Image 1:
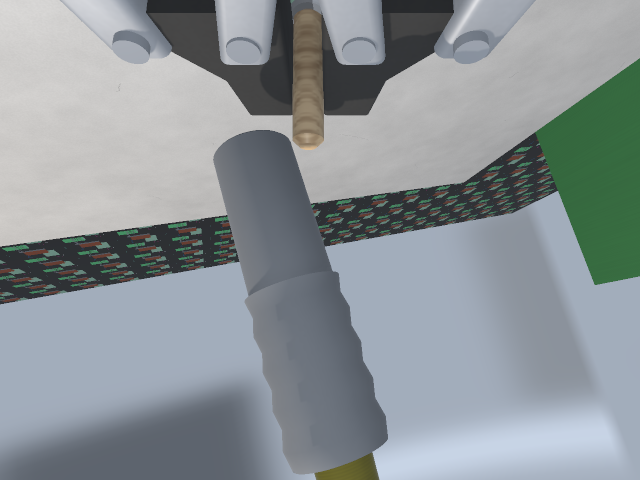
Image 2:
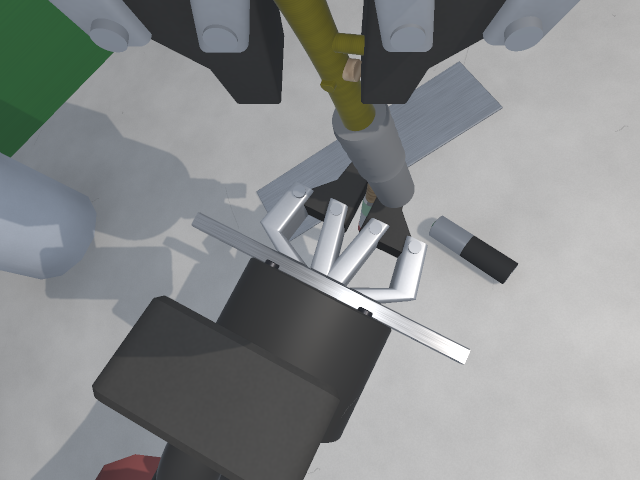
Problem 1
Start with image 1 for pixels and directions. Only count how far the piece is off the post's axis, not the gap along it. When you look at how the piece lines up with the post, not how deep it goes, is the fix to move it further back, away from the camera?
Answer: Yes
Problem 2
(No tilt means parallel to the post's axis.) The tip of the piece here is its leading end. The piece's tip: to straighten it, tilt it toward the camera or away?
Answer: Toward, by 9°.
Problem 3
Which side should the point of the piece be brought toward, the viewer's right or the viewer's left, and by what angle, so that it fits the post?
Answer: The viewer's right, 16°
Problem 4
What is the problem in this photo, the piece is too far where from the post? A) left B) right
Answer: A
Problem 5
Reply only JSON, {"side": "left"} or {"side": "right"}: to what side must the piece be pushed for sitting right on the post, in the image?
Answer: {"side": "right"}
